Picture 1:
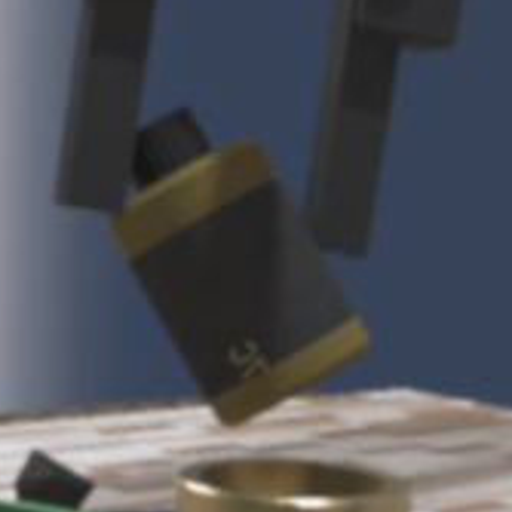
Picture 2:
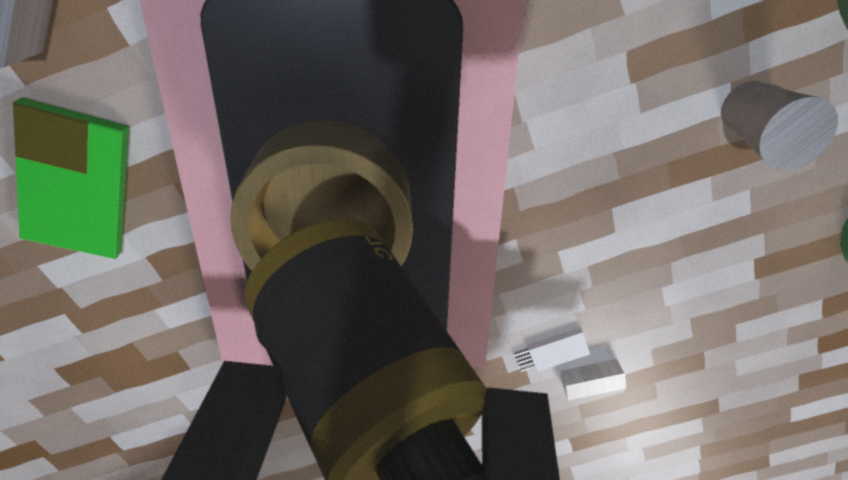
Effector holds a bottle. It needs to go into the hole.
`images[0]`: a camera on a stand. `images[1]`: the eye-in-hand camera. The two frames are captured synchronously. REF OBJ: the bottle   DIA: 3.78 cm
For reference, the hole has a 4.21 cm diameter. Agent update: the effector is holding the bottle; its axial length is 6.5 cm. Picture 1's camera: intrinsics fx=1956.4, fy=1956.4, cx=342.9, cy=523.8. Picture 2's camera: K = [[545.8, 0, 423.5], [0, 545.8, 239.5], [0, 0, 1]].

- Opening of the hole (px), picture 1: (294, 478)
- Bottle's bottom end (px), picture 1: (298, 389)
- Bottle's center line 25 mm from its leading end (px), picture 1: (242, 289)
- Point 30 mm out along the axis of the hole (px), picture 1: (301, 343)
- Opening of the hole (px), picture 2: (322, 231)
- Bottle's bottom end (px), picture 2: (314, 270)
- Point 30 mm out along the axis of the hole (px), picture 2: (310, 293)
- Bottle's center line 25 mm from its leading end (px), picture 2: (357, 344)
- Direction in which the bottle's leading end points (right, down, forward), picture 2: [-0.51, -0.66, 0.55]
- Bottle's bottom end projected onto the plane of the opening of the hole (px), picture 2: (322, 231)
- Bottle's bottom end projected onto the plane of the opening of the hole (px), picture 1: (293, 478)
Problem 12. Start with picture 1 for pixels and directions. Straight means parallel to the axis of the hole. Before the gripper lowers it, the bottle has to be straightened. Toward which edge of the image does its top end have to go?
Right
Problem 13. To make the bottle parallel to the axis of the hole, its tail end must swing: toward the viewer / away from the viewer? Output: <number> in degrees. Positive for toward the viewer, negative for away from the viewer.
4
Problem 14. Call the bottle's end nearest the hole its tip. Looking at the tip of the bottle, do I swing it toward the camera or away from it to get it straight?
Away
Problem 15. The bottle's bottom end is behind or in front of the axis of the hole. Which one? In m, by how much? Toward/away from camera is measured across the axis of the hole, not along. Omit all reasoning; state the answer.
0.0002 m behind
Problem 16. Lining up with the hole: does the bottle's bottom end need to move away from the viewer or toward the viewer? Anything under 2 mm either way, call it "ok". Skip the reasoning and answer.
ok
